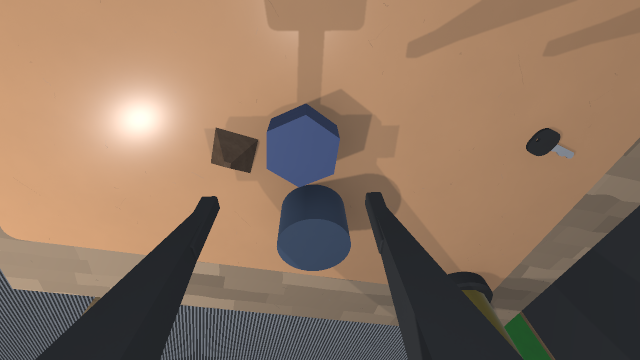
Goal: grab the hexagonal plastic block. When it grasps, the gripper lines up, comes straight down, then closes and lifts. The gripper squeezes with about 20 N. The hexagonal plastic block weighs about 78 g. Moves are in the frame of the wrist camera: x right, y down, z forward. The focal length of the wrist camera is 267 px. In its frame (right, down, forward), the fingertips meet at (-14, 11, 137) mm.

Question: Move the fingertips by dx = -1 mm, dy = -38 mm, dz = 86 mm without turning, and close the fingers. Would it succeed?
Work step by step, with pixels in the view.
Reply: Open fingertips: (256, 148) and (346, 146)
Their height above the table: 25 mm
Way in: clear.
The fingers overlap it by 4 mm from their tips.
Width at the pads: 59 mm
Once gripped, the pads press on it about 5° from head-on.
Weight: about 78 g
Center of mass: (302, 146), 4 mm horizontally from the middle of where it's gripped
The pads can hold that.
Answer: Yes.
